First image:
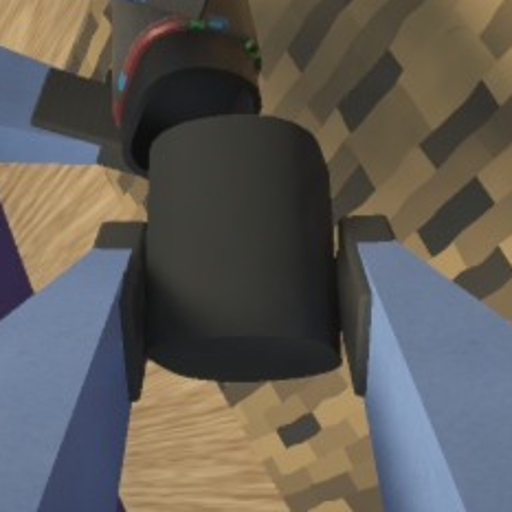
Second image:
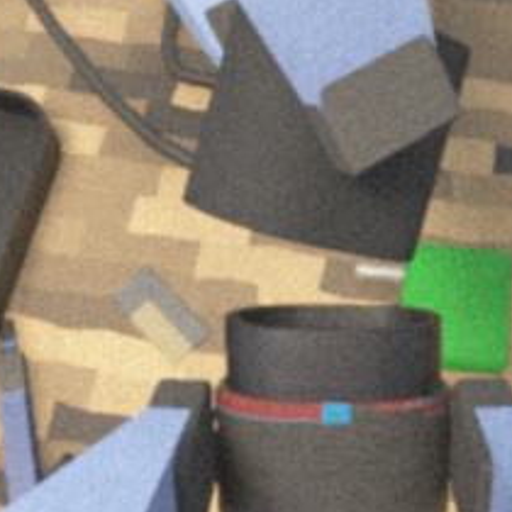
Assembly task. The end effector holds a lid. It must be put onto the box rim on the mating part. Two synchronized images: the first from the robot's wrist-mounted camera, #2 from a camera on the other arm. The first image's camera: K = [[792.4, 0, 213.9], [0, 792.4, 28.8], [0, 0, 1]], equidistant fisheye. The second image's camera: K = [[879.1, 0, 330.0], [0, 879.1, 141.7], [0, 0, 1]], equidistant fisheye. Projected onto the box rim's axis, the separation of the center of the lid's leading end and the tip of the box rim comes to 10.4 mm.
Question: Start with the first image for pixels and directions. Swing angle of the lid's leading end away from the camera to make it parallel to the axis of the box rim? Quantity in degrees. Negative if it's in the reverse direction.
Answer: 14
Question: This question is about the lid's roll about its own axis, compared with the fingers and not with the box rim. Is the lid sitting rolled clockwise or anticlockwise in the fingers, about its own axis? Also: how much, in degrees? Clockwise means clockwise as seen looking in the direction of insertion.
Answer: anticlockwise, 13 deg
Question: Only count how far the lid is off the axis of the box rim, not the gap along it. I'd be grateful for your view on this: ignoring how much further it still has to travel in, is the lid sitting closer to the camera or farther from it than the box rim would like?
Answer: closer
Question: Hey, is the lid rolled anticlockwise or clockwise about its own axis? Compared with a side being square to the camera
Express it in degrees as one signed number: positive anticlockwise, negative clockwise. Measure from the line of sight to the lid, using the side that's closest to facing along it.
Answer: 13
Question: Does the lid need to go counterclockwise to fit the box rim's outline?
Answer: No
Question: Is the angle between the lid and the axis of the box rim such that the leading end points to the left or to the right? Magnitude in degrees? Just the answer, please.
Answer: right, 7 deg
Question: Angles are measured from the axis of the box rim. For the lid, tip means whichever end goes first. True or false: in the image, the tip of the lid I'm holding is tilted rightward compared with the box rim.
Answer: True
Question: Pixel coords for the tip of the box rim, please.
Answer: (190, 130)
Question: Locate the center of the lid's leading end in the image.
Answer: (242, 166)
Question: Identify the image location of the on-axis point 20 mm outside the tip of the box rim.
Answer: (202, 232)
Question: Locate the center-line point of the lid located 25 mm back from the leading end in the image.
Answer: (246, 329)
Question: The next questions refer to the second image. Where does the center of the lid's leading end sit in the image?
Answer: (298, 231)
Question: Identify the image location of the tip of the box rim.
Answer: (333, 316)
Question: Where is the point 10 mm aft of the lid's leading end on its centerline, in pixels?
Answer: (319, 159)
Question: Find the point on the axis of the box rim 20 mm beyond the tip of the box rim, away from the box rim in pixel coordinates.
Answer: (334, 159)
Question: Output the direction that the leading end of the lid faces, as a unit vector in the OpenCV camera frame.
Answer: [-0.27, 0.96, 0.00]
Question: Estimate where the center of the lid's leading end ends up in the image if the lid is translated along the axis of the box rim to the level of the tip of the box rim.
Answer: (298, 308)
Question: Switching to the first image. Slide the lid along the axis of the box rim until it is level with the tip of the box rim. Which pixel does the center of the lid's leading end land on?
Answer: (234, 115)
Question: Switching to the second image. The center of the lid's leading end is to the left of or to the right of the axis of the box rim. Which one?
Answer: left
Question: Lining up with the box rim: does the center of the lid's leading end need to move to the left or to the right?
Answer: right
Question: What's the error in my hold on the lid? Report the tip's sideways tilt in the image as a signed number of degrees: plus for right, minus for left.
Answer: -16°
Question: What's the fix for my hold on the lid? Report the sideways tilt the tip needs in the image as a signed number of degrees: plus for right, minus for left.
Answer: 16°
